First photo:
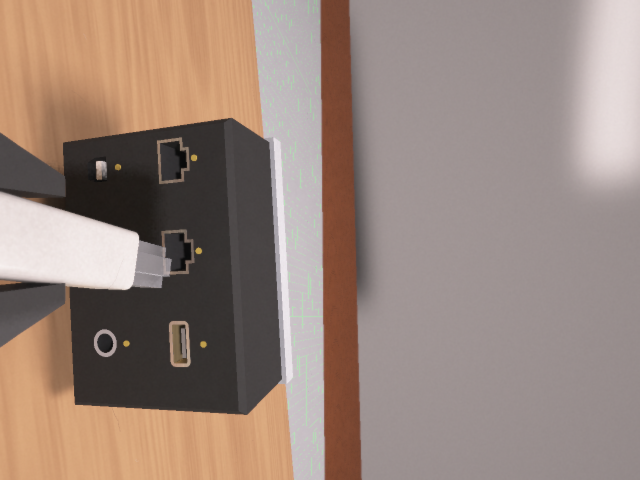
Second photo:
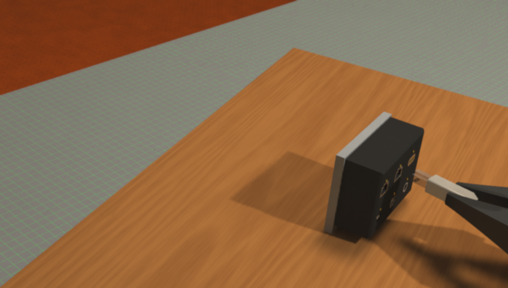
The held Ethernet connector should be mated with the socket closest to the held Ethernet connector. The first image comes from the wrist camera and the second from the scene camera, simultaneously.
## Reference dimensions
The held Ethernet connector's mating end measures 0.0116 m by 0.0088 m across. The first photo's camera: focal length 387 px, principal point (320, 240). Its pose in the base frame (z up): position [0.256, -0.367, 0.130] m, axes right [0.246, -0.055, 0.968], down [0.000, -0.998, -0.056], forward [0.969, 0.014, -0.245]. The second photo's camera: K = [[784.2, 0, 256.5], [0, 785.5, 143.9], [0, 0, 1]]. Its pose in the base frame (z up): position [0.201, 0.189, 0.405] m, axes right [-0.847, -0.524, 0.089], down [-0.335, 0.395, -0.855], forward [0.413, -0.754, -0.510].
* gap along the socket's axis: 13.1 mm
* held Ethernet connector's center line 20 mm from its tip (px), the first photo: (100, 257)
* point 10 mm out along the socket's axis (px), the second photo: (409, 178)
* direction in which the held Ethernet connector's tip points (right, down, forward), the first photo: [0.24, 0.19, 0.95]
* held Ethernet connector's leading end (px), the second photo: (415, 175)
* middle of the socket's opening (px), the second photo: (398, 174)
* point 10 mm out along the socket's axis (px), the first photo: (154, 253)
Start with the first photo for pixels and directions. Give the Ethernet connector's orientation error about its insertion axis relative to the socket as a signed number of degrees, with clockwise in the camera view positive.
3°
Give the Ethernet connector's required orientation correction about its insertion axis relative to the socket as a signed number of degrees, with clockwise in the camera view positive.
-3°
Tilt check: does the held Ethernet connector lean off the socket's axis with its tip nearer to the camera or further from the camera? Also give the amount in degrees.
further, 1°
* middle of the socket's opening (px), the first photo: (175, 252)
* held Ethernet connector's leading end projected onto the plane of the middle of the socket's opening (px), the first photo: (181, 264)
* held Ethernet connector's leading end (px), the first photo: (154, 267)
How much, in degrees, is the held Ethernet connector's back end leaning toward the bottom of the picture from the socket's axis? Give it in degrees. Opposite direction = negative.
-11
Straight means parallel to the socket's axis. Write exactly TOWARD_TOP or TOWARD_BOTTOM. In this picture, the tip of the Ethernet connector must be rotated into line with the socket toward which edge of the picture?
TOWARD_TOP
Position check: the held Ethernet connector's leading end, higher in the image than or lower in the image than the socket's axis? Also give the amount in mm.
lower, 4.2 mm
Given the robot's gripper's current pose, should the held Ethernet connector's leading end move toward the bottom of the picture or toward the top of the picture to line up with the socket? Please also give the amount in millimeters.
up, 4.2 mm
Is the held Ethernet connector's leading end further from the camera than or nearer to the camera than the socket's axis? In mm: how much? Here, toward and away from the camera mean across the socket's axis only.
nearer, 1.9 mm
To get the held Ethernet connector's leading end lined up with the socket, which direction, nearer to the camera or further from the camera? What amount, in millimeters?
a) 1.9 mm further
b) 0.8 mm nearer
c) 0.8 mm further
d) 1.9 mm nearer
a
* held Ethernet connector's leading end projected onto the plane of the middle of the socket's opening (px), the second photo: (400, 170)
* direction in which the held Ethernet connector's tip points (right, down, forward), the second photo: [-0.73, -0.39, 0.56]
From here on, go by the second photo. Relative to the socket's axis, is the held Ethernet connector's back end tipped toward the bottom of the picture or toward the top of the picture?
down
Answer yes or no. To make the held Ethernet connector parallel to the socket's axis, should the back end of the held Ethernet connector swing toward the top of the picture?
yes
